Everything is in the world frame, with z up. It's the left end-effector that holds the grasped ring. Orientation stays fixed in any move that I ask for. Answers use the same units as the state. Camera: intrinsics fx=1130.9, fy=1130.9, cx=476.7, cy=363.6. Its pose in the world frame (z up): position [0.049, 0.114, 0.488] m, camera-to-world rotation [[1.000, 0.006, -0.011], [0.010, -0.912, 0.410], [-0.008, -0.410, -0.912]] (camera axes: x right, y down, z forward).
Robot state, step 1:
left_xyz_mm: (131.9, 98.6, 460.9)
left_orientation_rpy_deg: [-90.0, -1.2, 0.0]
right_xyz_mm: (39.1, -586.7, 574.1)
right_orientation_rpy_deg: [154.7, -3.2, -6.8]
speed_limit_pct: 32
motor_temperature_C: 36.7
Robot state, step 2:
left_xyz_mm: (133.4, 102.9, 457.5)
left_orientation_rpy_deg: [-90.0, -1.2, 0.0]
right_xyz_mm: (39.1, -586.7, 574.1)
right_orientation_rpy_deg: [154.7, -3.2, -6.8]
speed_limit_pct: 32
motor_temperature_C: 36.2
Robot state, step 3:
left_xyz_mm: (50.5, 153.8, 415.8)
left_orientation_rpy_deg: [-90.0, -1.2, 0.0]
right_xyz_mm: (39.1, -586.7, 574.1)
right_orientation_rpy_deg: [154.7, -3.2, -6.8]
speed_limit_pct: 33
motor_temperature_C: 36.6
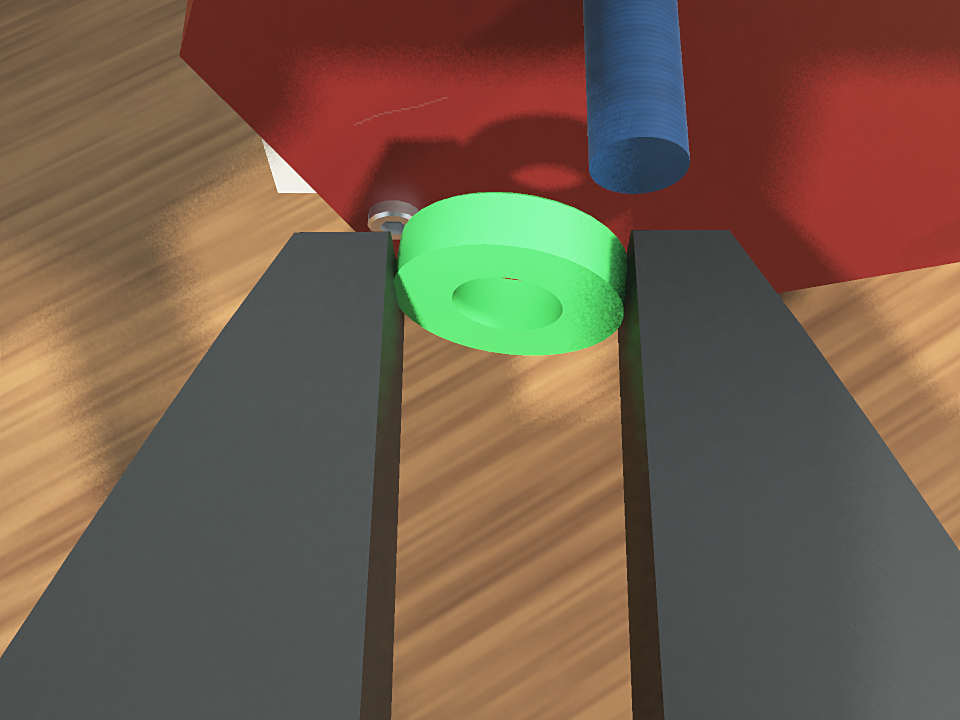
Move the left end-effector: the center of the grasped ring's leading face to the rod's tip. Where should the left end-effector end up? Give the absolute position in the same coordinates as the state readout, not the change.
(59.3, 158.6, 420.0)

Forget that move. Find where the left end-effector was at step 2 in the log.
(133.4, 102.9, 457.5)

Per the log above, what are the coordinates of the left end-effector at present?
(50.5, 153.8, 415.8)
